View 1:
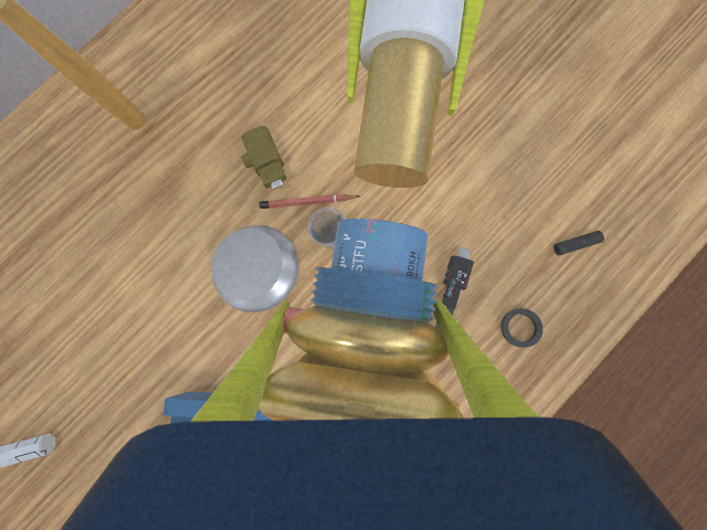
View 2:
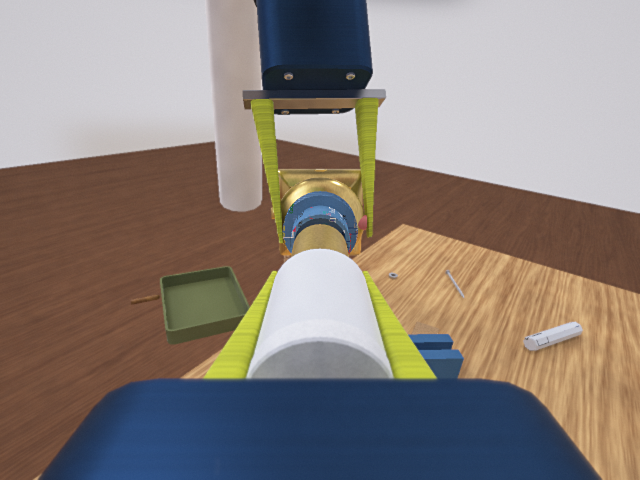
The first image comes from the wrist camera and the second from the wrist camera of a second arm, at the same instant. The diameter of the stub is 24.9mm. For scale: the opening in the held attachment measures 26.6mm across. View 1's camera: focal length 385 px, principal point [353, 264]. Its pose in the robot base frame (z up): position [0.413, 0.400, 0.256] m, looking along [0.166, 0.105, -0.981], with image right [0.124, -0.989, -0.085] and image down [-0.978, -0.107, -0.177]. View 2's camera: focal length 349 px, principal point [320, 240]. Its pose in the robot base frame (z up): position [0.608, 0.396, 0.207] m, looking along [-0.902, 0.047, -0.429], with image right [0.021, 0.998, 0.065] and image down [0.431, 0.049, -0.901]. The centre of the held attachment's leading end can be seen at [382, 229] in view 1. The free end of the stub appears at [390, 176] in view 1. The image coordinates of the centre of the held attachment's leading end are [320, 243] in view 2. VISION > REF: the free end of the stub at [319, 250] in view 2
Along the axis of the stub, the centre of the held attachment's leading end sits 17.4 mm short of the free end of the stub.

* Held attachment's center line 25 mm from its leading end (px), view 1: [372, 302]
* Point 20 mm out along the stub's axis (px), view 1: [382, 235]
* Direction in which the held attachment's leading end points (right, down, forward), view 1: [0.14, -0.99, 0.08]
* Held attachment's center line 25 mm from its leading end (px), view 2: [320, 227]
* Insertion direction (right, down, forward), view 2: [0.00, 0.34, -0.94]
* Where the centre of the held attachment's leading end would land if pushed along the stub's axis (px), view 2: [320, 256]
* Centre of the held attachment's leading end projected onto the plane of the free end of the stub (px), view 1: [389, 179]
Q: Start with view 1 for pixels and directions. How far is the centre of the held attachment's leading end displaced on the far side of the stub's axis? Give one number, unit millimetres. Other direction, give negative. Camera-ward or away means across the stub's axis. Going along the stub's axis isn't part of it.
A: 3.0
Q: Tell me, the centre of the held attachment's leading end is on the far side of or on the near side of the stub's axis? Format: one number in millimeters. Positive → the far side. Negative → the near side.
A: 3.0
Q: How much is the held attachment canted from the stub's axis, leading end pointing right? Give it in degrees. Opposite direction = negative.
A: 0
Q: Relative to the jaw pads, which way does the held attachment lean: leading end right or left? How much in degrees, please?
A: Right, 9 degrees
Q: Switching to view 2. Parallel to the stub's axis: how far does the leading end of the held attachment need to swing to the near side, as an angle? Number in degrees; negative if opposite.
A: 1
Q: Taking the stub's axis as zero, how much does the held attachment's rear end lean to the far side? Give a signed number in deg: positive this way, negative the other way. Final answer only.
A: -1
